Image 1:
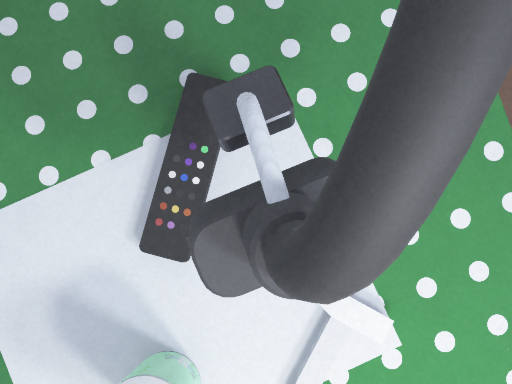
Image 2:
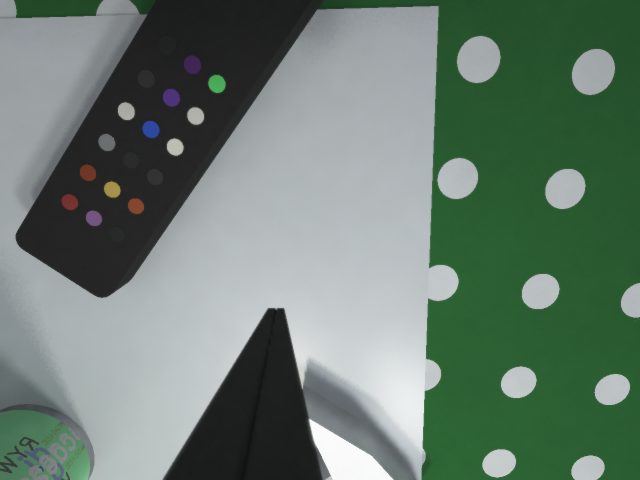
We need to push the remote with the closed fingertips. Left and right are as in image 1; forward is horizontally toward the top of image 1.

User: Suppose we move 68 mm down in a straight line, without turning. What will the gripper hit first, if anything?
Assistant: Nothing
